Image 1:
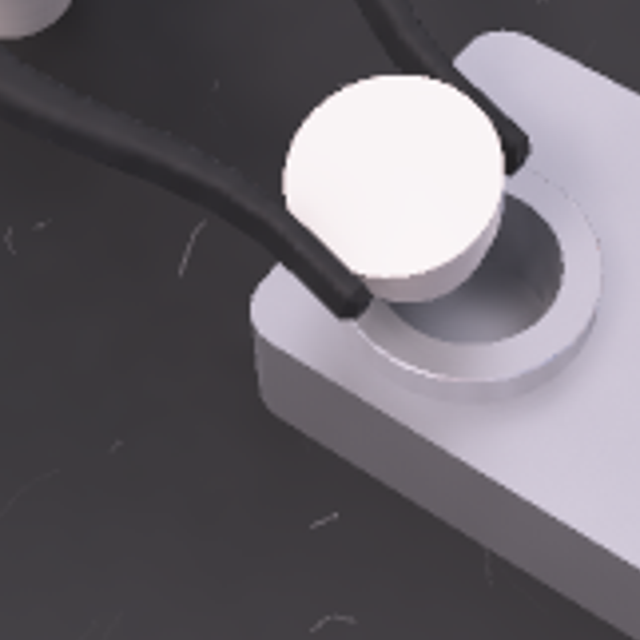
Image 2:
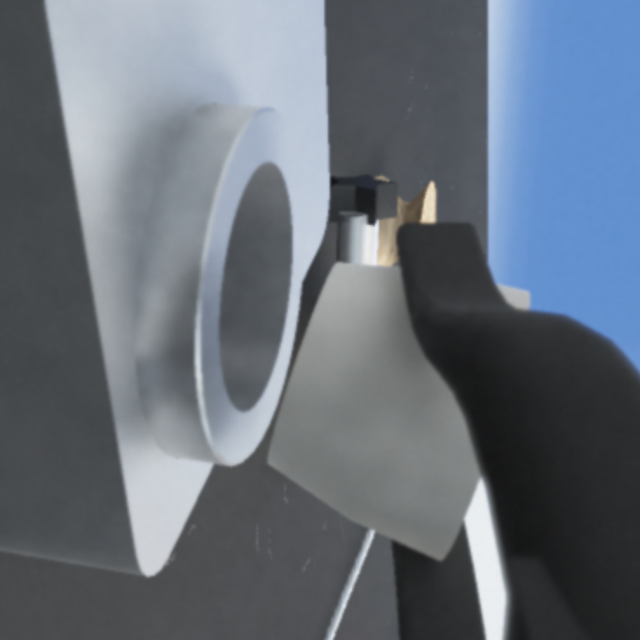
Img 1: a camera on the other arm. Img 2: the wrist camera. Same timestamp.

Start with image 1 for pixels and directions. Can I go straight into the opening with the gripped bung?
No. Tilt the gripped bung's rear end 8° right and 13° away from the camera, pivoting on its leading end. Move the gripped bung 10.0 mm right and 0.7 mm toward the camera. Then push it straight in.
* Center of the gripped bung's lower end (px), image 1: (411, 228)
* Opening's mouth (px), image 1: (468, 262)
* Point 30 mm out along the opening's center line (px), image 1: (478, 158)
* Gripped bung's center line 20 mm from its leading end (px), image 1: (395, 181)
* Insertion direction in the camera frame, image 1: [0.00, 0.49, 0.87]
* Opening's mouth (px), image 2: (259, 287)
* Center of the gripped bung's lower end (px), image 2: (303, 362)
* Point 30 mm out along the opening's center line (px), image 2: (491, 312)
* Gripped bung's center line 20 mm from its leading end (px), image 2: (457, 415)
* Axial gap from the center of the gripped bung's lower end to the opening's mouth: 8.1 mm
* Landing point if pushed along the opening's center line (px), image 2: (241, 355)
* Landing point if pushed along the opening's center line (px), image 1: (410, 255)
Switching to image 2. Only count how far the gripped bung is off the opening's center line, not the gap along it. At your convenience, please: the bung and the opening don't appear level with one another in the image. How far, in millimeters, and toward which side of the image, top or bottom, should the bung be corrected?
Toward the top, 8.9 mm
